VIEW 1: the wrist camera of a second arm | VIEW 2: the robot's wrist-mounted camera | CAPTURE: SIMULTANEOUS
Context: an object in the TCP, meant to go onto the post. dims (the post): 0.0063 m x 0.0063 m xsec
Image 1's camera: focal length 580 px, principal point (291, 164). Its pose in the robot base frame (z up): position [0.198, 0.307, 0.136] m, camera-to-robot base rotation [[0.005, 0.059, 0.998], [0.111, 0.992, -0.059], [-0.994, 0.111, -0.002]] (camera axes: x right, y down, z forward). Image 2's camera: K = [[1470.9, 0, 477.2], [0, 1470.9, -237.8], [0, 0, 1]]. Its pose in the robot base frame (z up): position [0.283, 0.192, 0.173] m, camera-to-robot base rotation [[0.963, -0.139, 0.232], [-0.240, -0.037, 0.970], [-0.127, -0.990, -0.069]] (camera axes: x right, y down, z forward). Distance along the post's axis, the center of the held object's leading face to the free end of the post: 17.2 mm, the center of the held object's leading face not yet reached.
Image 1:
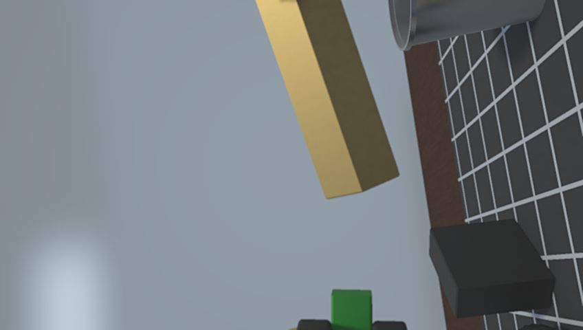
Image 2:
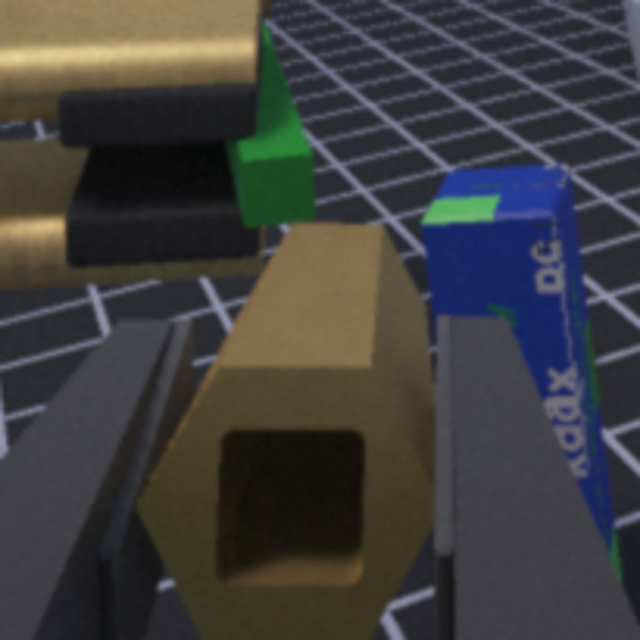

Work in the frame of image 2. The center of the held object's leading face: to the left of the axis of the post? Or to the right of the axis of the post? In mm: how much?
2 mm right
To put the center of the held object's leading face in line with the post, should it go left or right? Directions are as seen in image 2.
Left
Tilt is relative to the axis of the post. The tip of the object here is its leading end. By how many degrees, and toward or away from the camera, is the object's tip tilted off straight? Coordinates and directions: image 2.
20.9 degrees, away from the camera.
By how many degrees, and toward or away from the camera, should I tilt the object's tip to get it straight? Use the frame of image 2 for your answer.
20.9 degrees, toward the camera.
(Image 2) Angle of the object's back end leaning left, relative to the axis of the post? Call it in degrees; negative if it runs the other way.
+5.9
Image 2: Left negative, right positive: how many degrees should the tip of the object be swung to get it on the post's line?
-5.9°
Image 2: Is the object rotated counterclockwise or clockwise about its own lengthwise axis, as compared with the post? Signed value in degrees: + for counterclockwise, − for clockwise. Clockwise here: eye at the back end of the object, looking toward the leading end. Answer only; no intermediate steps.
-3.6
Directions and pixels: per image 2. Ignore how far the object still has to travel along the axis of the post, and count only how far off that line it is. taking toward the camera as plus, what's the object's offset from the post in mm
-2 mm
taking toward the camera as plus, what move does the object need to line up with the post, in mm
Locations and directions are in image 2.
+2 mm
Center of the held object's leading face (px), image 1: (363, 184)
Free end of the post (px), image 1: (351, 292)
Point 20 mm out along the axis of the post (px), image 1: (351, 166)
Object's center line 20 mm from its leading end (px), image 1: (323, 68)
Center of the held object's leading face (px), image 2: (335, 304)
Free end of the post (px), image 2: (279, 191)
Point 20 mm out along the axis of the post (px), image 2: (311, 302)
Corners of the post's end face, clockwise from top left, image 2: (242, 161), (313, 153), (314, 220), (244, 228)
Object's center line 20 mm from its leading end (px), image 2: (322, 364)
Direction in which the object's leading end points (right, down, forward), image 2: [-0.05, 0.17, 0.98]
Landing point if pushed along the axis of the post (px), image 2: (304, 208)
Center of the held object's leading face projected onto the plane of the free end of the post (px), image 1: (363, 290)
